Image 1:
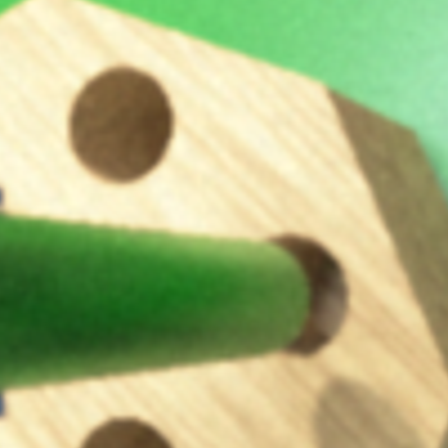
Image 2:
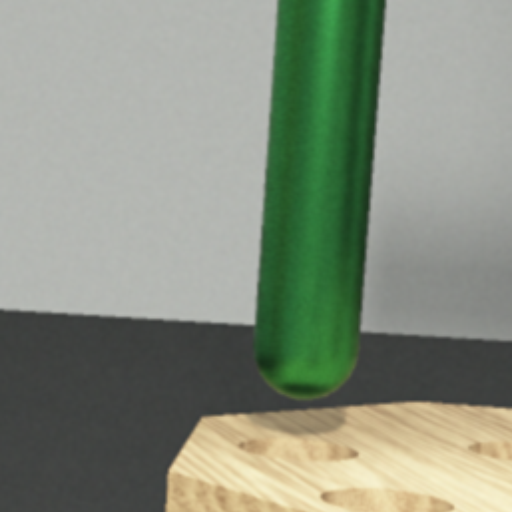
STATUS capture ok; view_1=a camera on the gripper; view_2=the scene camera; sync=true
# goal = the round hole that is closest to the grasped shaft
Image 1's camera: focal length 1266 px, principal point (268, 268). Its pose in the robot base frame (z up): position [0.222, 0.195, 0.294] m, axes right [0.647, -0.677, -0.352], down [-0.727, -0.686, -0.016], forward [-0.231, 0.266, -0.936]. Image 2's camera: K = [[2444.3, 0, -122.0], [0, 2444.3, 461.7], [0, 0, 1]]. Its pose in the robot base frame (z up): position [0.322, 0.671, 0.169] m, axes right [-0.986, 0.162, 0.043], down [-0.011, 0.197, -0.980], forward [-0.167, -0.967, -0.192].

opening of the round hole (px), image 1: (288, 296)
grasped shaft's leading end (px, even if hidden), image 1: (269, 298)
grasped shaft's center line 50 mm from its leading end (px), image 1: (134, 300)
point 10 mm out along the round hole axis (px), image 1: (268, 297)
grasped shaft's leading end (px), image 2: (302, 397)
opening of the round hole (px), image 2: (298, 449)
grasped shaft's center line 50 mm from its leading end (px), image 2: (322, 124)
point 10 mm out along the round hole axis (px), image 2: (302, 396)
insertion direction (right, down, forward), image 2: [-0.04, 0.98, 0.19]
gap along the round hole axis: 9.6 mm
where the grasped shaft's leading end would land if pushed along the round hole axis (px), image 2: (298, 449)
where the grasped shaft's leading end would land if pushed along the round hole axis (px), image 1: (289, 298)
